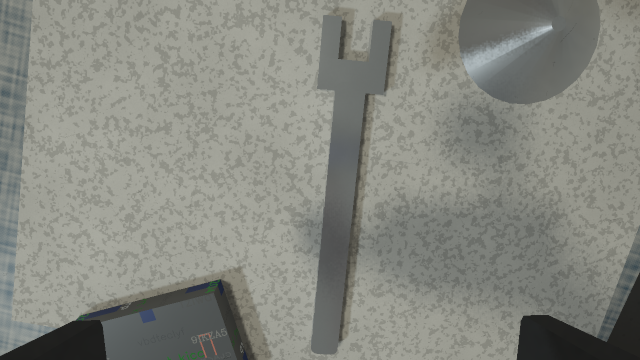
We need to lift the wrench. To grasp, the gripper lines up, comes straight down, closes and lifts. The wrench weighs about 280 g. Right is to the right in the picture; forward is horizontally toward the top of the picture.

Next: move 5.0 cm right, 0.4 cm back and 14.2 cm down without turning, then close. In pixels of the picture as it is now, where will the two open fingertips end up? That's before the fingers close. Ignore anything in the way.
[310, 207] and [484, 206]

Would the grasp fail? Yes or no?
No

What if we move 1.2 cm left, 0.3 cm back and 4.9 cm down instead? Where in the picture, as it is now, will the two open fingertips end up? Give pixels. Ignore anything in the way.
[139, 274] and [420, 272]

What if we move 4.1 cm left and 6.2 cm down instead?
[77, 254] and [340, 252]

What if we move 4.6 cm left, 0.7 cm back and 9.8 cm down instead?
[109, 239] and [324, 237]
